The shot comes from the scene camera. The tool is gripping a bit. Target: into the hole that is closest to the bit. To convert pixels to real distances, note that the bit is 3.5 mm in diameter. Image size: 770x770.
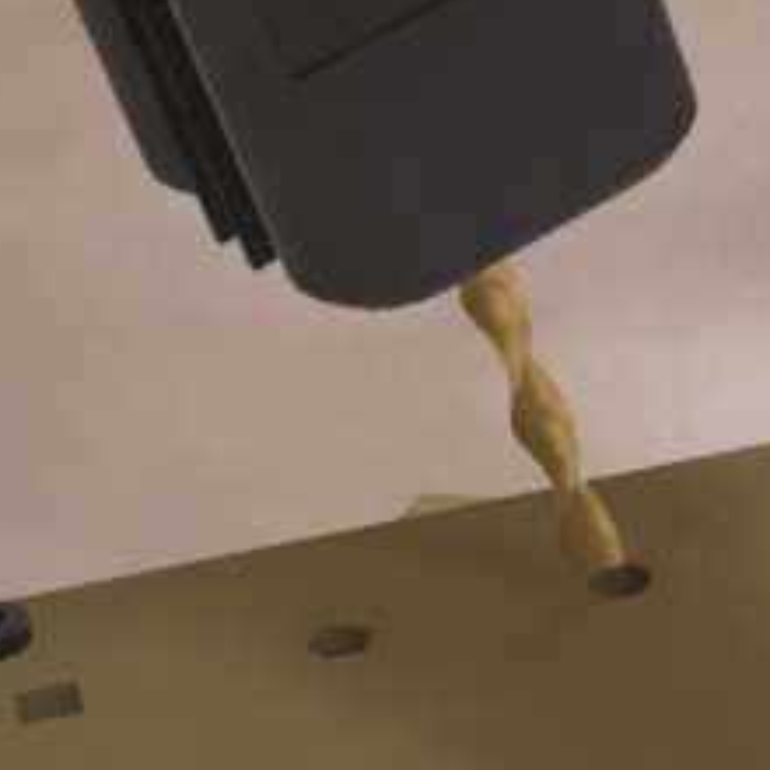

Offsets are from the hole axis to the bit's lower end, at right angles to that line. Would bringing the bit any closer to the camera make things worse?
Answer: Yes
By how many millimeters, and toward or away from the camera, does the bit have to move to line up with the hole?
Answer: 0.7 mm away from the camera.
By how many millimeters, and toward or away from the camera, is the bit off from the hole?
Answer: 0.7 mm toward the camera.
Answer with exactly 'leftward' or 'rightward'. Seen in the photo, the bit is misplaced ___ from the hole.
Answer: leftward
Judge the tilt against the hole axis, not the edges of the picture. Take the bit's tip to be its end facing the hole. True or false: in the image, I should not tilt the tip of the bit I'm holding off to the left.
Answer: False
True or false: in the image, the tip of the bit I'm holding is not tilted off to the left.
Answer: True
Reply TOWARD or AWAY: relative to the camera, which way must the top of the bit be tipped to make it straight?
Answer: AWAY
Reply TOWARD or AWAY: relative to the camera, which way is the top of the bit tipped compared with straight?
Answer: TOWARD
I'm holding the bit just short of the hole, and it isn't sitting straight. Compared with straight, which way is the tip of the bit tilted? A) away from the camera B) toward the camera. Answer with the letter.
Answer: A
